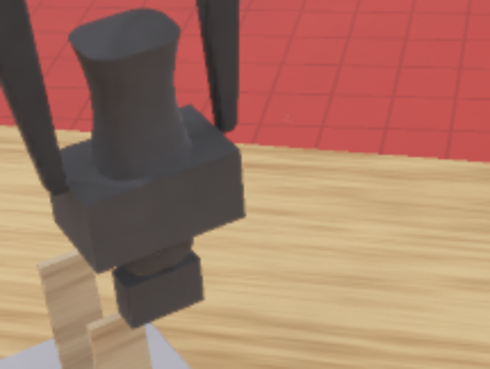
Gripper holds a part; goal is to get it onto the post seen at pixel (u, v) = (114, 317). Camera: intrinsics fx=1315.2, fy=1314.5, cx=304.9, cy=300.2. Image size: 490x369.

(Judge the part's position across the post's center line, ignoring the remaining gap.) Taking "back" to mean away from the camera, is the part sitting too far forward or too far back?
too far forward
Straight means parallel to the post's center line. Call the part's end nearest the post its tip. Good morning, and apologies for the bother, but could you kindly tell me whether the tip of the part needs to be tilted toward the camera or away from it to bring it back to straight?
Toward
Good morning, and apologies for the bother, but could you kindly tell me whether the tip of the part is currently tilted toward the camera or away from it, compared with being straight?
Away
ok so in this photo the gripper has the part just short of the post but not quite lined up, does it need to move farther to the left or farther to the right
farther to the left
